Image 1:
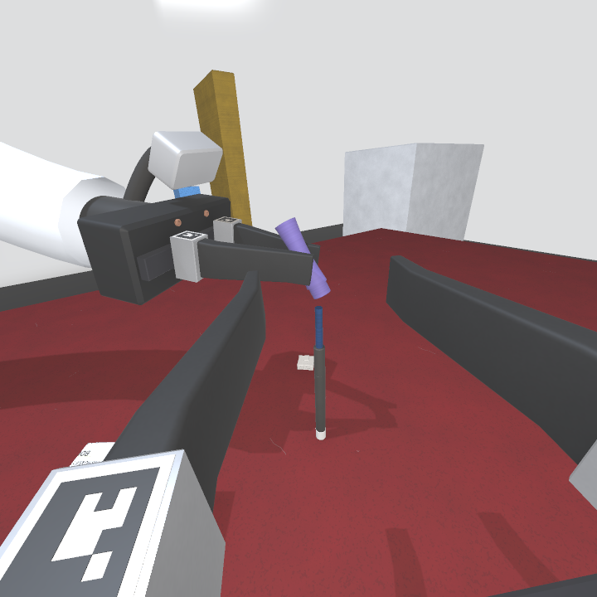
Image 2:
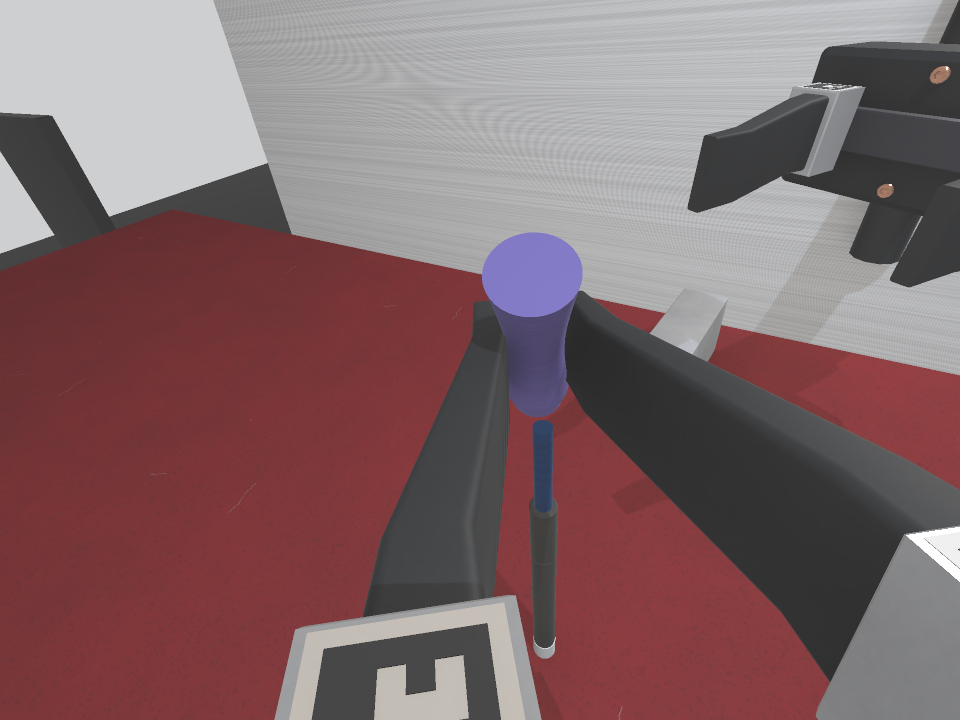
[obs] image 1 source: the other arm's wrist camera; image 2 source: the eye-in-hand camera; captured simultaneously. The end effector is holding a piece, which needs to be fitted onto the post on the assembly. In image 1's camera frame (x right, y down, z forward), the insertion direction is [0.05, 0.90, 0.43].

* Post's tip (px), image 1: (318, 307)
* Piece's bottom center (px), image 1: (322, 294)
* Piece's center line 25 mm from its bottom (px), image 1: (306, 263)
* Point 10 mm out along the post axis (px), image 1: (318, 295)
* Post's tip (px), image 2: (542, 427)
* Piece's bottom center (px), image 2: (537, 392)
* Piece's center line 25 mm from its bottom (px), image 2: (535, 354)
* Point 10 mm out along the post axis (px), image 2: (542, 399)
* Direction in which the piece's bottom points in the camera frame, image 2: [0.12, 0.40, 0.91]
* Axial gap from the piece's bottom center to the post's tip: 10 mm
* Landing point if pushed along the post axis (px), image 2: (537, 420)
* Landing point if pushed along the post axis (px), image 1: (322, 307)

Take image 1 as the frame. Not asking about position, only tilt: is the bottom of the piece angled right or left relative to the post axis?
Right

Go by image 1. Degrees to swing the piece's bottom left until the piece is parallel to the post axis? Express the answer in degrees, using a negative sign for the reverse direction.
+26

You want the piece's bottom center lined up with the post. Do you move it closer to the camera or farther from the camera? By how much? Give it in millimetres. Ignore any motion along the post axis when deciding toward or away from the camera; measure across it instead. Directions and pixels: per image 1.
0 mm

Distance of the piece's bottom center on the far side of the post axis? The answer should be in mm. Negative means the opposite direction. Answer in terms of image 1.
0

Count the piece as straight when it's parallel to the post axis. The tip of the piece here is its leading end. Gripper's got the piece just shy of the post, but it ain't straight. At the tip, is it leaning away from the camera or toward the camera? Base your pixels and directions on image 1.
Toward

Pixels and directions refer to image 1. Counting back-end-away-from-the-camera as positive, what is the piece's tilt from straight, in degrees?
14 degrees

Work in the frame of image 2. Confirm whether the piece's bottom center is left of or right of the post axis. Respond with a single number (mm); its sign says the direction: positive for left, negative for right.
+1

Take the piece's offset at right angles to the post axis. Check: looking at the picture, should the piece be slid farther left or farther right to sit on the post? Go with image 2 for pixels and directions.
Farther right
